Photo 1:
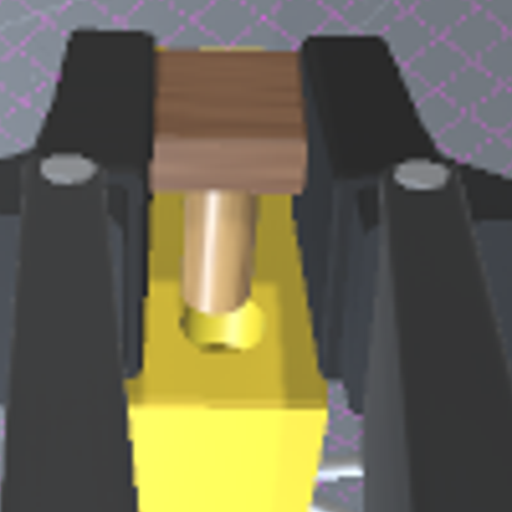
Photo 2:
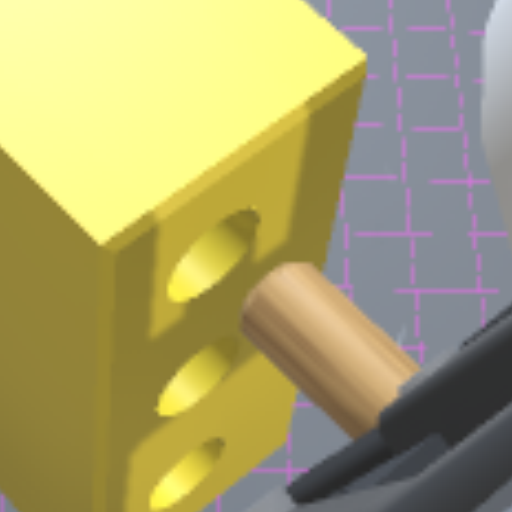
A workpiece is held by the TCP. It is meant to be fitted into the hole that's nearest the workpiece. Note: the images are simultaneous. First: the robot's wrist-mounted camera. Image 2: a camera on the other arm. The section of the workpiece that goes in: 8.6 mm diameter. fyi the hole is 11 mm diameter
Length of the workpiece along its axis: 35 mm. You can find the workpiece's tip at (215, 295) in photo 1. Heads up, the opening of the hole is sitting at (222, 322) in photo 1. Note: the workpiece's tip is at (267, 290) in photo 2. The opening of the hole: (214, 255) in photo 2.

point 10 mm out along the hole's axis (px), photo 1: (226, 273)
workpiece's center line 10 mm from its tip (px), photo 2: (346, 365)
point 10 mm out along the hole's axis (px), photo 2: (291, 330)
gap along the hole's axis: 5.7 mm
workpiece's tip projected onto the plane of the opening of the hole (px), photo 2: (224, 248)
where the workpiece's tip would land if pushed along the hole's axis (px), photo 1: (213, 322)

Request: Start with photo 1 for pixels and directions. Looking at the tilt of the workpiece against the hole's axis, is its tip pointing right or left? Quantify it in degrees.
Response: 0 degrees
